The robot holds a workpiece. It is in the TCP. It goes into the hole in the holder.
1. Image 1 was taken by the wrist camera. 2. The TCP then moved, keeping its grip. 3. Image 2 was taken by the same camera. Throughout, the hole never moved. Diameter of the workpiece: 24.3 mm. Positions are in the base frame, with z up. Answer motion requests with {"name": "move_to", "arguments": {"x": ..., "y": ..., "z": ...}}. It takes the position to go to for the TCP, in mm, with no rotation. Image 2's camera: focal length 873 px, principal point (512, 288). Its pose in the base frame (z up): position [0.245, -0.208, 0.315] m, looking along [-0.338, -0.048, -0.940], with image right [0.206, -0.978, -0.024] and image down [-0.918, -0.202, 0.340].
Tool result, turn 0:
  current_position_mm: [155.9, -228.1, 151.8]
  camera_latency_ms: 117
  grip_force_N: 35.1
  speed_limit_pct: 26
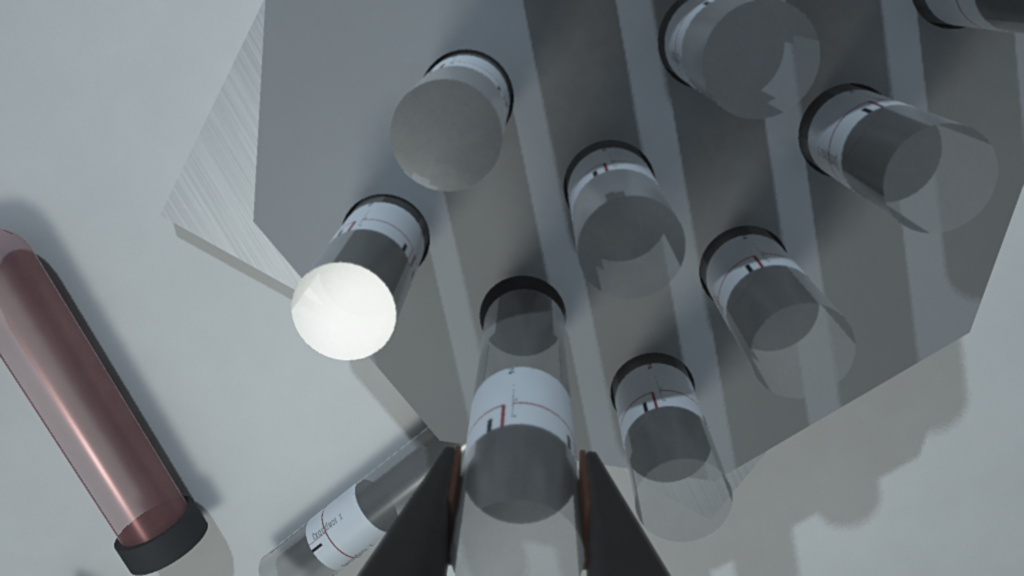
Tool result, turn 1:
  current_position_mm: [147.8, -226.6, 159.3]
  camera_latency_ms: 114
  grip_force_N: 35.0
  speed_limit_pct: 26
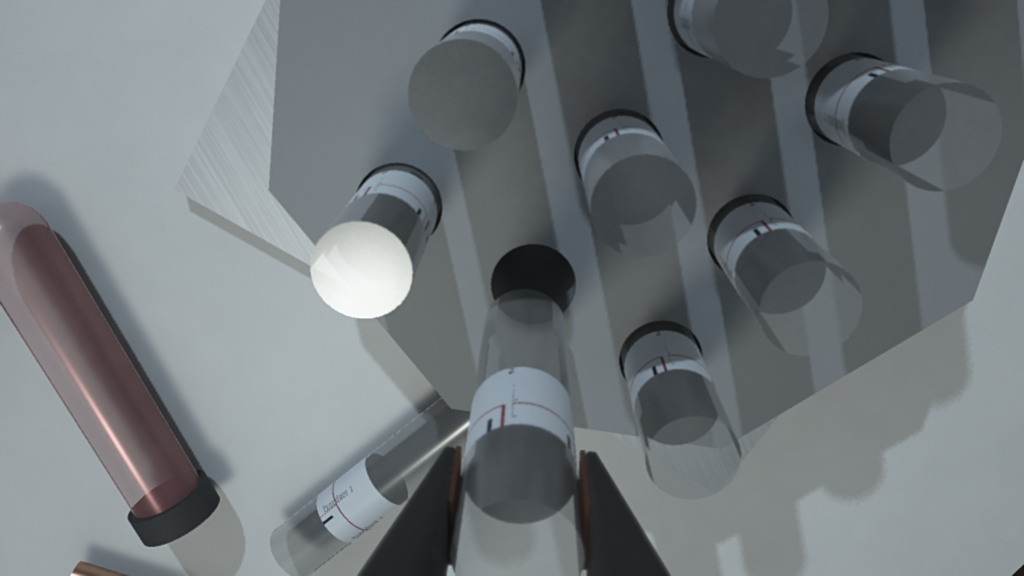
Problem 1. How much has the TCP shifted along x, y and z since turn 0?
[-8.1, 1.5, 7.5]
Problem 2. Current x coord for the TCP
147.8
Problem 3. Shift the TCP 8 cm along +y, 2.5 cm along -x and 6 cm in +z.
{"name": "move_to", "arguments": {"x": 122.8, "y": -146.6, "z": 219.3}}
